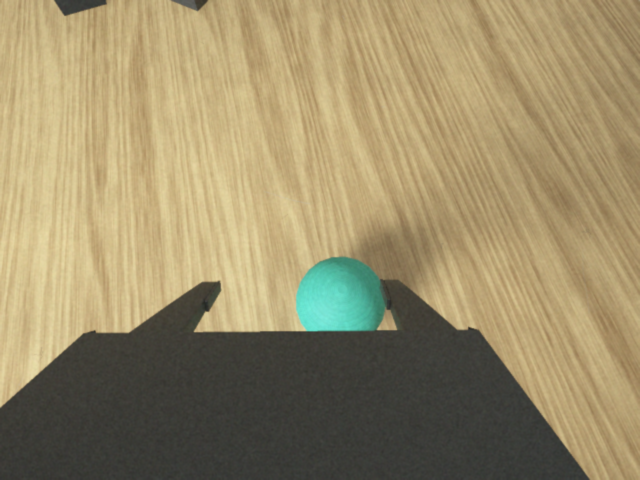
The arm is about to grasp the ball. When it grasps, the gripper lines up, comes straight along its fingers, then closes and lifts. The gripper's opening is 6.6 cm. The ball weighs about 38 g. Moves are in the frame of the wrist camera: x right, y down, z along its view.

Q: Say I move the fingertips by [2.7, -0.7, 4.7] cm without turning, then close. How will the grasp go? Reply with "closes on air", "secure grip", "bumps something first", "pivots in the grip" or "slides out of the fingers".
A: slides out of the fingers

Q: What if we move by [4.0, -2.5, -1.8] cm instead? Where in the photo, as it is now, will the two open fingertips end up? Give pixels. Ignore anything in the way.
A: [317, 223] and [495, 221]

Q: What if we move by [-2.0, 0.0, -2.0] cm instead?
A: [152, 291] and [332, 290]

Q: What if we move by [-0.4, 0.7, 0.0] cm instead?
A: [211, 303] and [370, 301]
